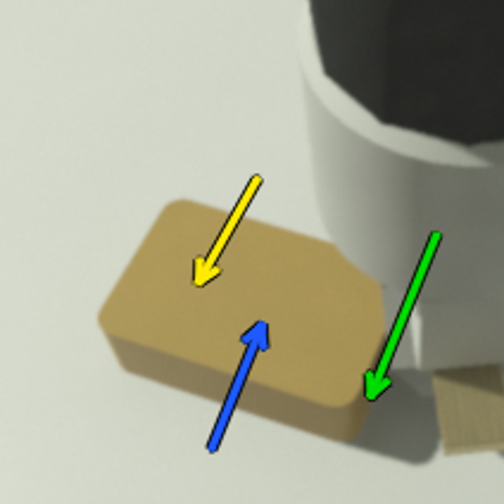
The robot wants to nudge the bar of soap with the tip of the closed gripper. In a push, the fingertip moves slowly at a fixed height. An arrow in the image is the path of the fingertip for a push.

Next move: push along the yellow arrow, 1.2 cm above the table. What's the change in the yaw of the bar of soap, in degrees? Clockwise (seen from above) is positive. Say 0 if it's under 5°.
-32
